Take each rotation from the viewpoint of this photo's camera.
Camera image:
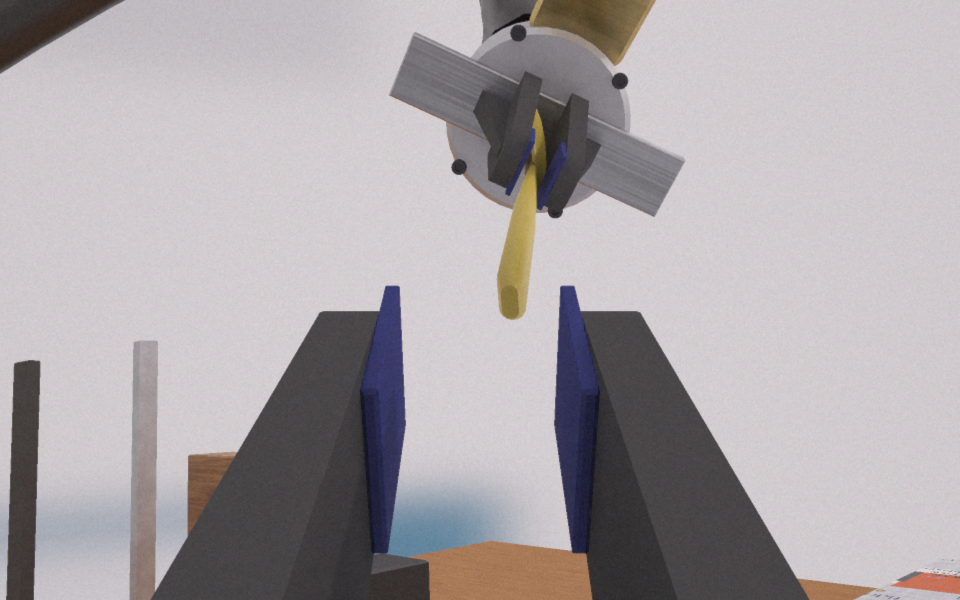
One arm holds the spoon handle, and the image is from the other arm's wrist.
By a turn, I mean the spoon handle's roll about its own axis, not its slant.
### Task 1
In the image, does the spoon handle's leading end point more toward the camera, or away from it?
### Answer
Toward
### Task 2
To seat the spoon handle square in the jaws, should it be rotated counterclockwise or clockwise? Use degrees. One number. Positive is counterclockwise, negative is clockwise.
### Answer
-29
